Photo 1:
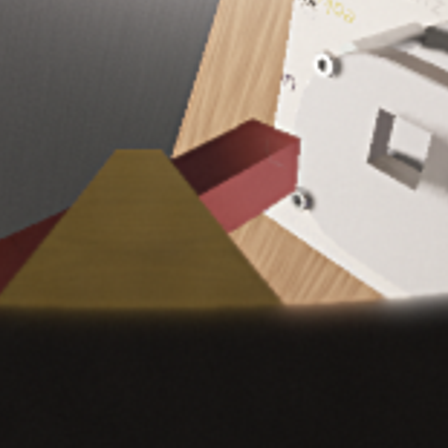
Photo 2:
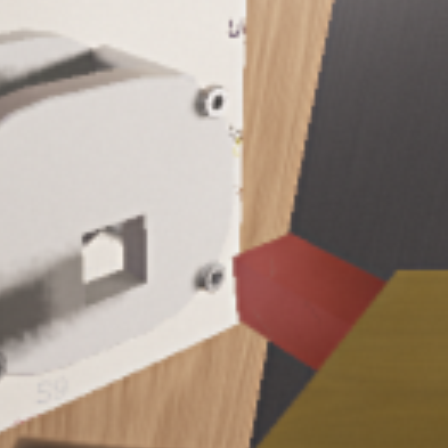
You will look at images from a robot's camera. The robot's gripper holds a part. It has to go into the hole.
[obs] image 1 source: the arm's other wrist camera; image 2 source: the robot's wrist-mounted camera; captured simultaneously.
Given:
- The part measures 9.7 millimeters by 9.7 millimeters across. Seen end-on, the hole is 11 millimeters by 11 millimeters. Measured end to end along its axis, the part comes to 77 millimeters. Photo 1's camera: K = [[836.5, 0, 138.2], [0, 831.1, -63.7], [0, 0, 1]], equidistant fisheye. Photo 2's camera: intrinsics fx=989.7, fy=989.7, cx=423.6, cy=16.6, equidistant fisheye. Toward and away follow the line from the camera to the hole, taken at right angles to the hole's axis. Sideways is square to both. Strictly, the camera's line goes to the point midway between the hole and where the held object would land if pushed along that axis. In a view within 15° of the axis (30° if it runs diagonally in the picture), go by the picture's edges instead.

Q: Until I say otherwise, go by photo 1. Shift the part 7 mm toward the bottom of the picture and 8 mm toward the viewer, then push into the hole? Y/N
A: No. Swing the part's back end 7° toward the top of the picture and 4° away from the viewer, pivoting on its tip. Turn it 4° clockwise, as seen from its back end. Then make that move, and guide it straight in.
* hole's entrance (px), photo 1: (397, 149)
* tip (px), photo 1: (274, 154)
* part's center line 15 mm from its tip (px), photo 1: (210, 190)
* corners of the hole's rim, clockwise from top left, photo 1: (378, 106), (431, 134), (416, 192), (366, 163)
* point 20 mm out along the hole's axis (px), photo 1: (316, 187)
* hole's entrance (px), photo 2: (116, 259)
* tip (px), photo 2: (263, 276)
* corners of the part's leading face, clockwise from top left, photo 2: (231, 256), (289, 233), (293, 294), (237, 320)
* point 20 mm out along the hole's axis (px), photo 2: (214, 315)
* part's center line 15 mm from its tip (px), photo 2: (339, 319)
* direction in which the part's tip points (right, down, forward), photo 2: [-0.72, -0.18, 0.67]
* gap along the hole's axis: 18 mm
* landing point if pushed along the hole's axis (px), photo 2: (176, 233)
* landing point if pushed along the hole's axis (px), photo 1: (347, 125)

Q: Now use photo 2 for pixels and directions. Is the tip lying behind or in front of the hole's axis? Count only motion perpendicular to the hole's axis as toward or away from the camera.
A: behind

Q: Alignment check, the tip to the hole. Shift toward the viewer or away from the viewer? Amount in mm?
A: toward, 8 mm
